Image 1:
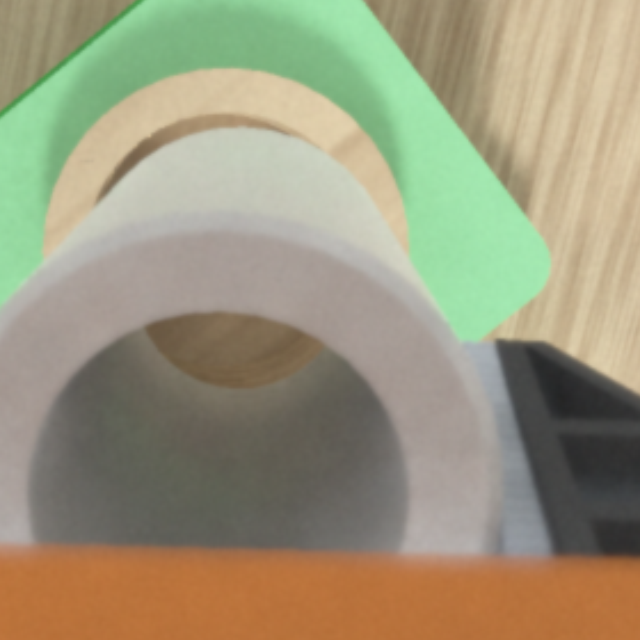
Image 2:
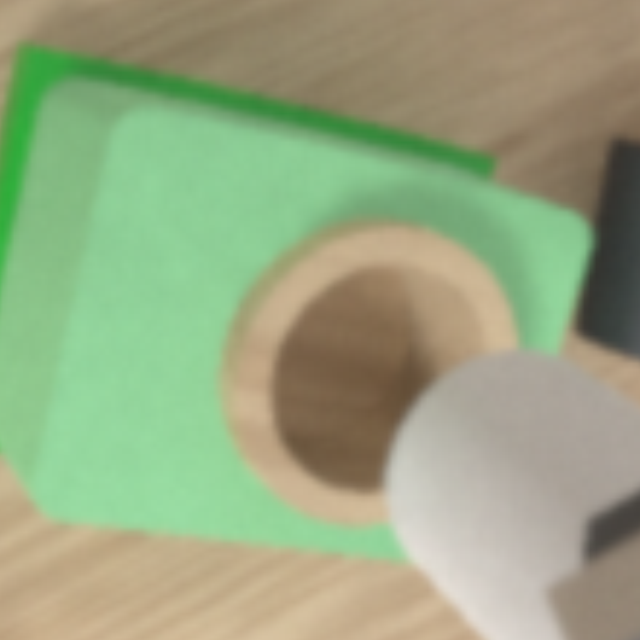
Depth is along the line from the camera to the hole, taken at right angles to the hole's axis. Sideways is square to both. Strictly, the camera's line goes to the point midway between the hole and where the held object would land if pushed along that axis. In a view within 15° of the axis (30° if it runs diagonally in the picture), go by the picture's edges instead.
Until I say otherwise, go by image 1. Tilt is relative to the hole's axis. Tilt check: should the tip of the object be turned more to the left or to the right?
left
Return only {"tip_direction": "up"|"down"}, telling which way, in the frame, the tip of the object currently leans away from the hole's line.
{"tip_direction": "up"}
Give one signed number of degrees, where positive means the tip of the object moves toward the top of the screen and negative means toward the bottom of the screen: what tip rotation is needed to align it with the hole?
-3
